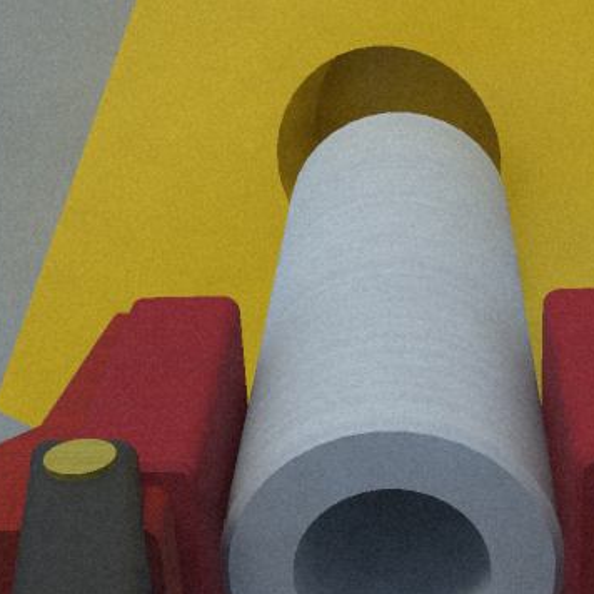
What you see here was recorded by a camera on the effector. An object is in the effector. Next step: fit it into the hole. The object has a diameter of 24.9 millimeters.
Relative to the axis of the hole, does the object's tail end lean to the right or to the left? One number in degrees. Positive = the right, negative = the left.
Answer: 10.8
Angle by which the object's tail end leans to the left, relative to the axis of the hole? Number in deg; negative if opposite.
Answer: -10.8
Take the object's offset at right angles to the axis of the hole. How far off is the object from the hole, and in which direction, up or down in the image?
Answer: 4.7 mm down
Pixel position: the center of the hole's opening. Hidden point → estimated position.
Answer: [387, 161]
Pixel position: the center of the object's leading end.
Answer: [399, 219]
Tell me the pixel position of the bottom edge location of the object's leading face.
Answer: [400, 318]
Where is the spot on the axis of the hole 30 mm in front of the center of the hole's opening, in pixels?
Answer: [326, 237]
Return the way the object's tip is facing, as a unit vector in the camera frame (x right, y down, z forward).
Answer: [-0.02, -0.47, 0.88]
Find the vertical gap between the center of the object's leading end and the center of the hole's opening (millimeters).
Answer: 7.3
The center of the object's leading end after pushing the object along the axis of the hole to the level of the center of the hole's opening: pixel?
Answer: [411, 201]
